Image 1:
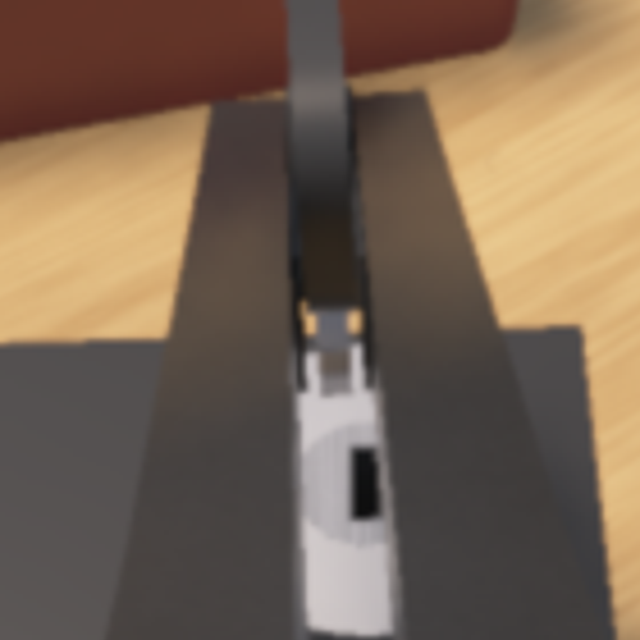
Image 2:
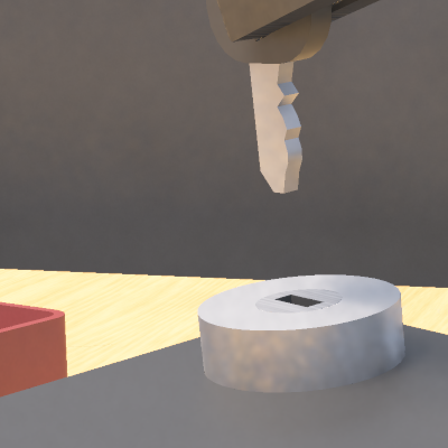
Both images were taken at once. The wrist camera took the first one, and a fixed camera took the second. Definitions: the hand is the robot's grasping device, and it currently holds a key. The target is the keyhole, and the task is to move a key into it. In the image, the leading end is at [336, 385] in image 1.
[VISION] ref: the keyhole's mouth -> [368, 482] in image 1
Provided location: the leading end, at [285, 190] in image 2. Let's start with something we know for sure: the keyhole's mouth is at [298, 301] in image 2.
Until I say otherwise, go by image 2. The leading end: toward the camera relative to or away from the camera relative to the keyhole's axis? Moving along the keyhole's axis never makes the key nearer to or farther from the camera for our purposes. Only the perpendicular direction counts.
Toward
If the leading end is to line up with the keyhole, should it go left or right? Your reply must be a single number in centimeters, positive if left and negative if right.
-0.04
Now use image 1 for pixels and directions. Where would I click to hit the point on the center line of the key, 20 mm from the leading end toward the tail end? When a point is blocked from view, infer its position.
[326, 231]
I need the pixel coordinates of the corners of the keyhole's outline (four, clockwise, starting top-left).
[348, 446], [385, 445], [388, 519], [350, 520]
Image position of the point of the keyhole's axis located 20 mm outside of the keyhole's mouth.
[362, 348]
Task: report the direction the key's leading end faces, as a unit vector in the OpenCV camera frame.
[0.05, 0.70, 0.71]
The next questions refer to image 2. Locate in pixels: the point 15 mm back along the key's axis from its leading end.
[275, 89]
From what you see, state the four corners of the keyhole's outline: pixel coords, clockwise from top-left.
[273, 299], [290, 294], [324, 302], [307, 307]
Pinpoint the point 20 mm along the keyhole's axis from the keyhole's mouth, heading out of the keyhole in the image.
[287, 172]
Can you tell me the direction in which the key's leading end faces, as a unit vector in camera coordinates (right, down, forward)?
[0.10, 0.96, 0.28]
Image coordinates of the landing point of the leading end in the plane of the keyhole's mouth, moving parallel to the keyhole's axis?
[296, 306]
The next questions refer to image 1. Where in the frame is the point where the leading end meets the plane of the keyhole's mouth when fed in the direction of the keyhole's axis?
[343, 503]
